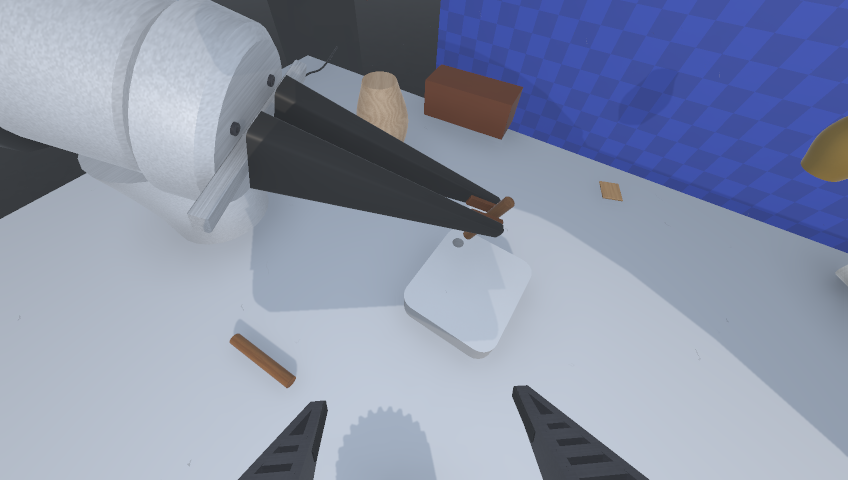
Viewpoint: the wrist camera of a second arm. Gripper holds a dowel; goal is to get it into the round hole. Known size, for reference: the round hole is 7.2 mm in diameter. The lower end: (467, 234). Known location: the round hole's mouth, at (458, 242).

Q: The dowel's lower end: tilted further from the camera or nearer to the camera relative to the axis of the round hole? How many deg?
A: further, 5°

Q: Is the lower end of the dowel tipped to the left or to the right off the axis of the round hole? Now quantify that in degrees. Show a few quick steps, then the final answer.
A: Lower end at (467, 234)
30 mm back along its center line: (495, 212)
If it were straight, that would be at (477, 201)
The difference has a component of 20.7 px to the right
At about 1.93 px/mm, that's 20.7 / 1.93 = 10.7 mm
Its top leans asin(10.7 / 30) = 21° that way, so its lower end points to the left
Final answer: left, 21°

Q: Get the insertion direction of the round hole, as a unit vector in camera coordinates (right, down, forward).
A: [-0.03, 0.57, 0.82]

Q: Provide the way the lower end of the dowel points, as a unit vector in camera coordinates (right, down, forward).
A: [-0.35, 0.37, 0.86]

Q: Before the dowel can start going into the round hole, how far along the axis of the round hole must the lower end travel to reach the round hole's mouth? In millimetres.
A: 9.3 mm

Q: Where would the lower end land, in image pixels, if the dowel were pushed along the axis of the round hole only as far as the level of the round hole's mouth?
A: (465, 243)
